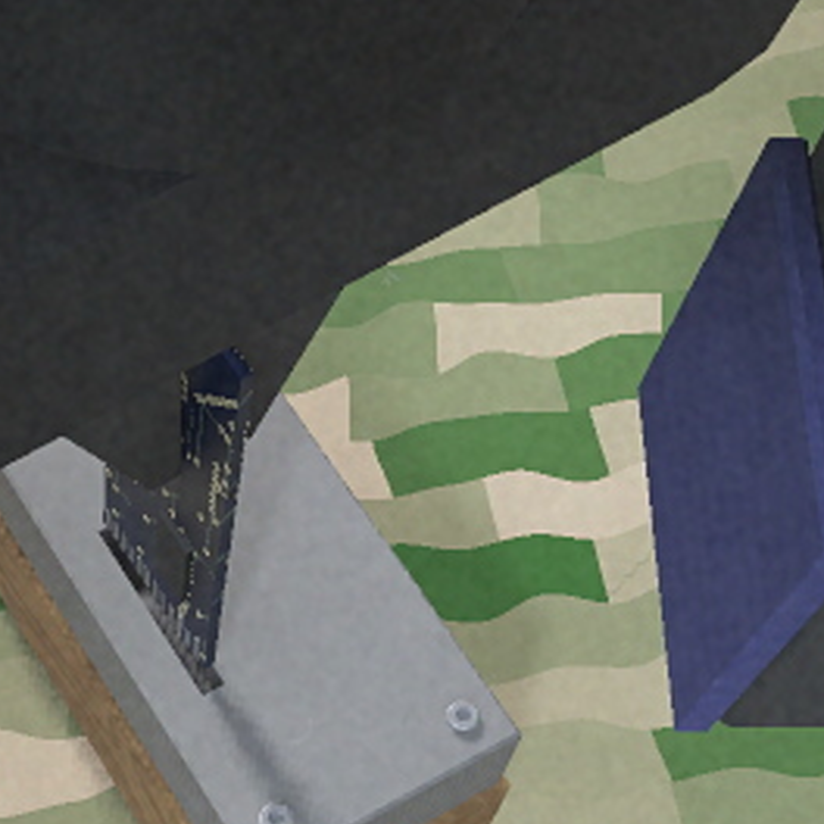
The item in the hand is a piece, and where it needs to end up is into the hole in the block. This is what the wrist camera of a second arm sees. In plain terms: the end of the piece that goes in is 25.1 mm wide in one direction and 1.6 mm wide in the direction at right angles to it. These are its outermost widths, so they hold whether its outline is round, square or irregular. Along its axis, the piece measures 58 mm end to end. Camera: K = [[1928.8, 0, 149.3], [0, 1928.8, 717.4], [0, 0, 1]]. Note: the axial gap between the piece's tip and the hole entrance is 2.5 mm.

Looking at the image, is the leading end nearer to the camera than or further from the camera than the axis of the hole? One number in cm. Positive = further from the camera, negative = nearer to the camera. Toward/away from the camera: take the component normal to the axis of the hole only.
0.07
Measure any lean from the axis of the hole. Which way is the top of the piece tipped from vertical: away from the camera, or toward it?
away
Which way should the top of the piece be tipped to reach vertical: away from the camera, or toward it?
toward
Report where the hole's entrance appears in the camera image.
[160, 606]
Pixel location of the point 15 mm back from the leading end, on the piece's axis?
[163, 526]
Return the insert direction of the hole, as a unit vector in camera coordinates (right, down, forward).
[-0.01, 0.38, 0.92]
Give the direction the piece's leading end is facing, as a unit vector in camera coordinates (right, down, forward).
[-0.04, 0.47, 0.88]
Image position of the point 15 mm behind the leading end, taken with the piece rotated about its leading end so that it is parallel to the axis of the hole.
[159, 536]
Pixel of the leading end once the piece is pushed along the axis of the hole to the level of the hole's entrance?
[157, 601]
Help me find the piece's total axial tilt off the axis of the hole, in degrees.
6 deg
